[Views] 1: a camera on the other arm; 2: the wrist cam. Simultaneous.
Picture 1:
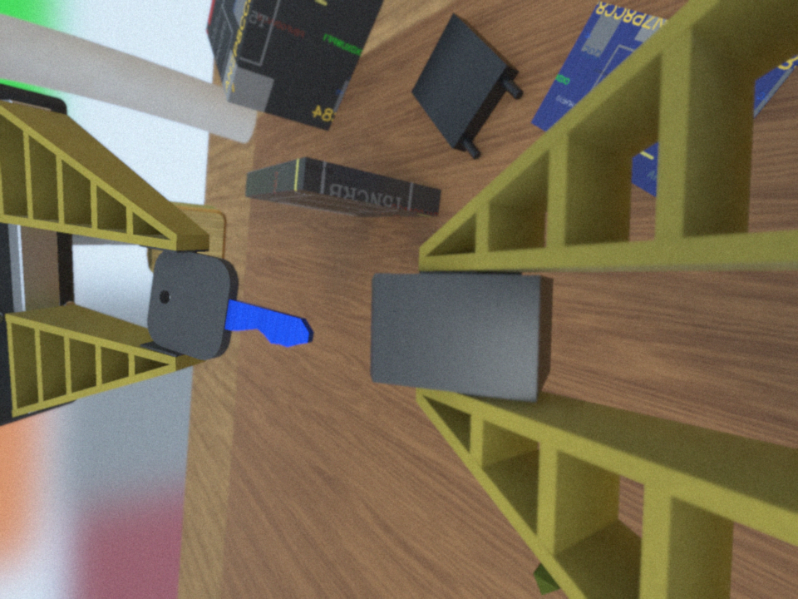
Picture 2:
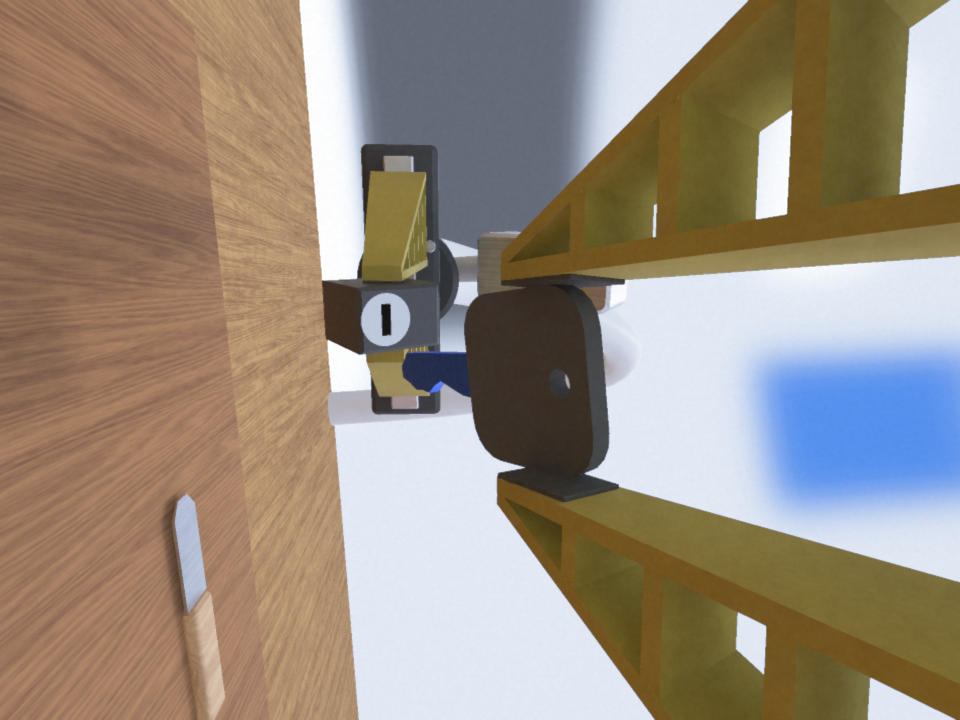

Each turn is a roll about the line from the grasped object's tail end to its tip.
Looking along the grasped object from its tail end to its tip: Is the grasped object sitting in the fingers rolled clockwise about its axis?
no

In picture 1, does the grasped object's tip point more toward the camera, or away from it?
toward
